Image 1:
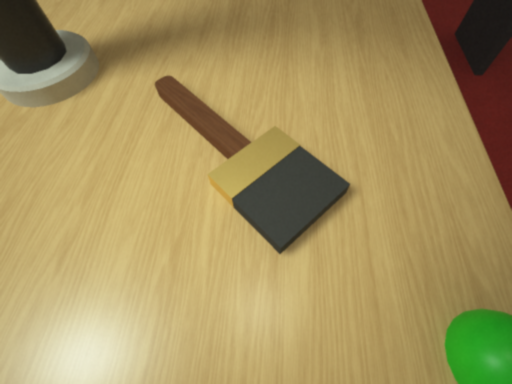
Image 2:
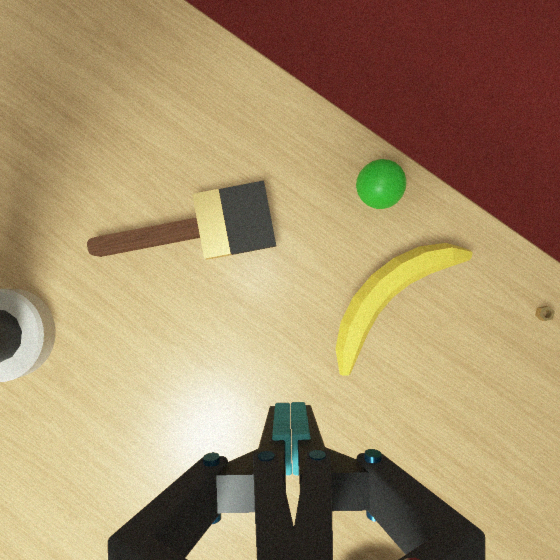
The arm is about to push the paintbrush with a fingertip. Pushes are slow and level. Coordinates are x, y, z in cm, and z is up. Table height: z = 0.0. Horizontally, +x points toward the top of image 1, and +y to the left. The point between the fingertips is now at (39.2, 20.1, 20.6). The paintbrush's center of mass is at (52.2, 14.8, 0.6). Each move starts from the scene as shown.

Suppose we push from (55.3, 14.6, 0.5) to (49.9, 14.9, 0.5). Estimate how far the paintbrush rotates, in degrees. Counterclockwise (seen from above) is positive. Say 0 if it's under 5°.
0

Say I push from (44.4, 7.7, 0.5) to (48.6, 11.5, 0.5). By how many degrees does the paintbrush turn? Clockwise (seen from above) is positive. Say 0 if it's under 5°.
0

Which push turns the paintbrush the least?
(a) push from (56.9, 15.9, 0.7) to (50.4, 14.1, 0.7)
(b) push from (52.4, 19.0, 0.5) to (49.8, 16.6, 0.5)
(a)
